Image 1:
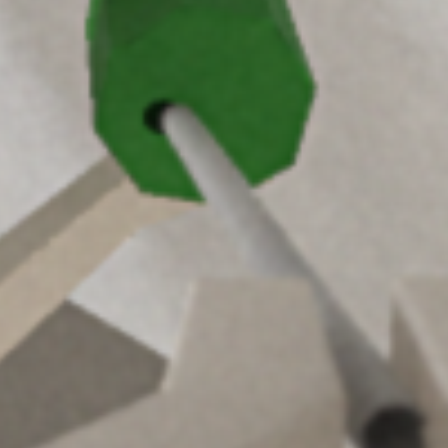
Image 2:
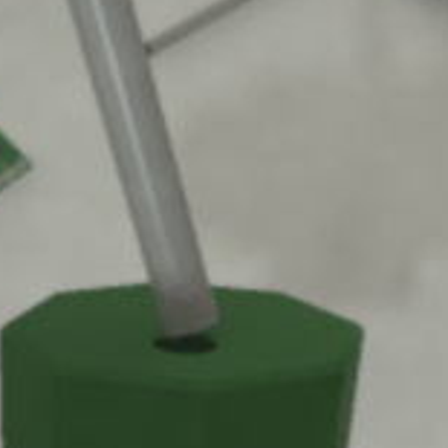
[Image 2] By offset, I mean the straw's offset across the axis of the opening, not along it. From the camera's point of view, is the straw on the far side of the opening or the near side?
The far side

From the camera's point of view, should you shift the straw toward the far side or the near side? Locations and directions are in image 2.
The near side

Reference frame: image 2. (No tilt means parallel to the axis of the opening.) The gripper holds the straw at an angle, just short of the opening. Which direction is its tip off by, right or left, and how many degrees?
Right, 19 degrees

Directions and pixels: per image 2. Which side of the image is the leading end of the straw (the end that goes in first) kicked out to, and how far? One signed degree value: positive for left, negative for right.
-19°
